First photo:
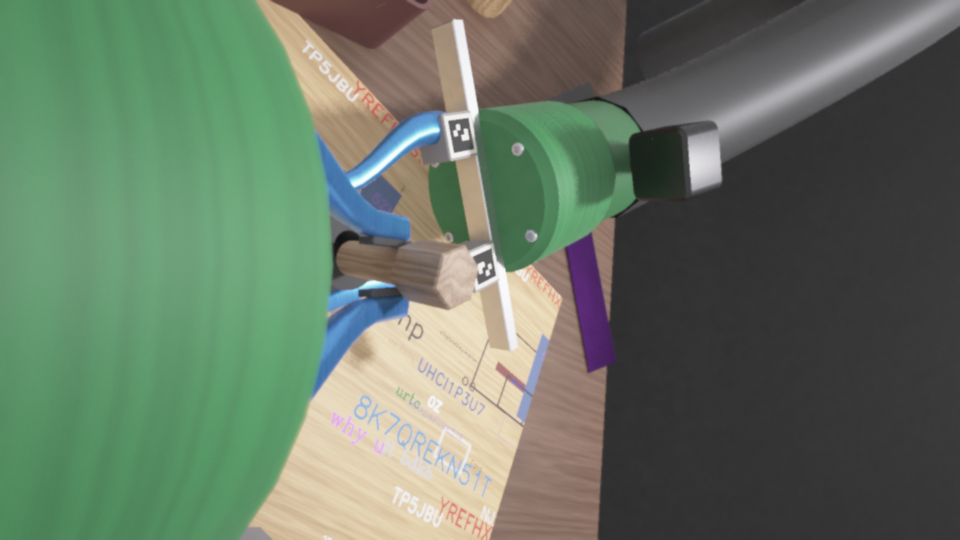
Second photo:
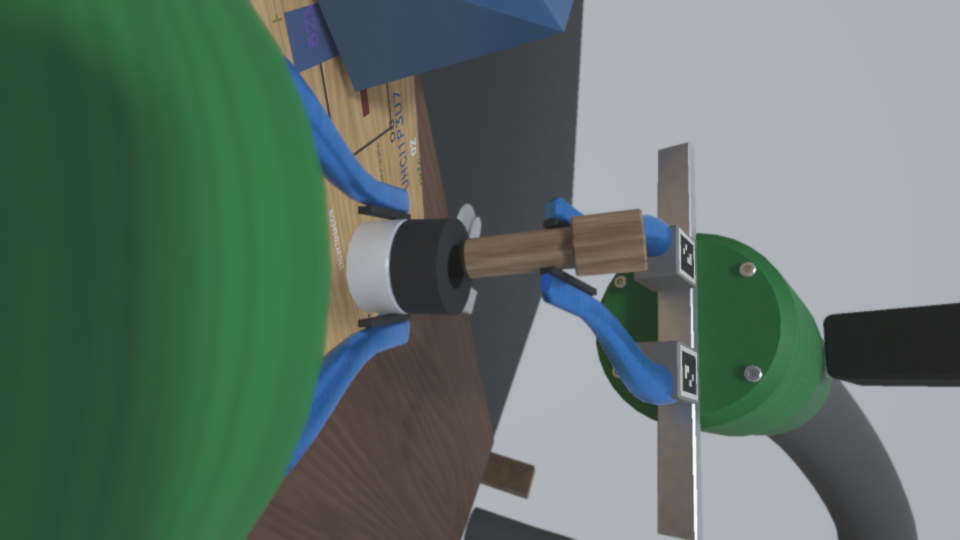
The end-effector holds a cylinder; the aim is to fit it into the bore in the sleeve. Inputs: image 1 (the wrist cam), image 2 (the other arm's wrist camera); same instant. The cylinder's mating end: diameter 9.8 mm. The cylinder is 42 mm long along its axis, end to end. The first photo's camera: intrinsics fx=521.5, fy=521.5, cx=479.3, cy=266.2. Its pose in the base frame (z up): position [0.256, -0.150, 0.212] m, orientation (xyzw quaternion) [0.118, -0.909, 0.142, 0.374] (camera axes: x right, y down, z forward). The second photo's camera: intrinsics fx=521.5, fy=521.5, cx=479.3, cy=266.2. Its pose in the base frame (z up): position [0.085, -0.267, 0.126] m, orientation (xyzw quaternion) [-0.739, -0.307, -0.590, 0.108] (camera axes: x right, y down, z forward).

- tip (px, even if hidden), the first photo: (348, 257)
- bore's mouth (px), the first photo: (349, 249)
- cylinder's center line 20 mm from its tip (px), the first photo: (395, 266)
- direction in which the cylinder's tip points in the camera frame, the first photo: [-0.76, -0.12, 0.64]
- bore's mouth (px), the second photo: (456, 266)
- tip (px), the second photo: (465, 258)
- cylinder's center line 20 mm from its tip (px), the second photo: (545, 250)
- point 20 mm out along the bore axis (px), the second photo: (537, 266)
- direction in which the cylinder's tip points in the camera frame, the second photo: [-0.96, 0.10, 0.26]
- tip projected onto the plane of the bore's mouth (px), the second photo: (459, 258)
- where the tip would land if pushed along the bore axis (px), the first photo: (345, 257)

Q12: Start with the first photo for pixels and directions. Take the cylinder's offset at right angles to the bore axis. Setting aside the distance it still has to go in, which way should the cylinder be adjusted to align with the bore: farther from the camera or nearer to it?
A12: Farther

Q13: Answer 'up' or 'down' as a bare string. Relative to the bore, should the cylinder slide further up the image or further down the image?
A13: up

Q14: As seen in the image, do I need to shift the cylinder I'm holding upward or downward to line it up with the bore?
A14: upward

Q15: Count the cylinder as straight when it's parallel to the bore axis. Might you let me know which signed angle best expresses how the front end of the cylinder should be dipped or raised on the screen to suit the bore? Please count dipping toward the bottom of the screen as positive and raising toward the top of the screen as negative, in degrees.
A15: +6°

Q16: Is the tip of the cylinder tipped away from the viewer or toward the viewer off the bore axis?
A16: away

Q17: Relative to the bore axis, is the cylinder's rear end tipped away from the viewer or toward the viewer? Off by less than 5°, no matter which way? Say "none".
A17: none

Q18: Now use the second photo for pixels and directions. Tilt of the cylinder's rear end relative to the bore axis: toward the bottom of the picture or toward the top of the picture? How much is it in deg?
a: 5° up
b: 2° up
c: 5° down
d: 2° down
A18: a

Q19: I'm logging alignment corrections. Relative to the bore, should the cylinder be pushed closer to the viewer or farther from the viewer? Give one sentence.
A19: It should be pushed closer to the viewer.
